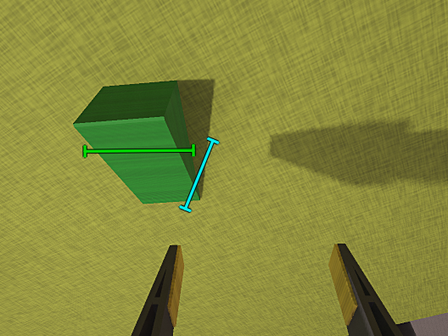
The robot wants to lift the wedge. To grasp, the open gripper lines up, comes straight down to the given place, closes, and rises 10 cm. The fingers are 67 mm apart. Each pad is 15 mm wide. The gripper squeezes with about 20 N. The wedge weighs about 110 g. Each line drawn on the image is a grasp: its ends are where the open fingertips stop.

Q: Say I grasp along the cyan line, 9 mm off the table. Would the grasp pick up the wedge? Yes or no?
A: No
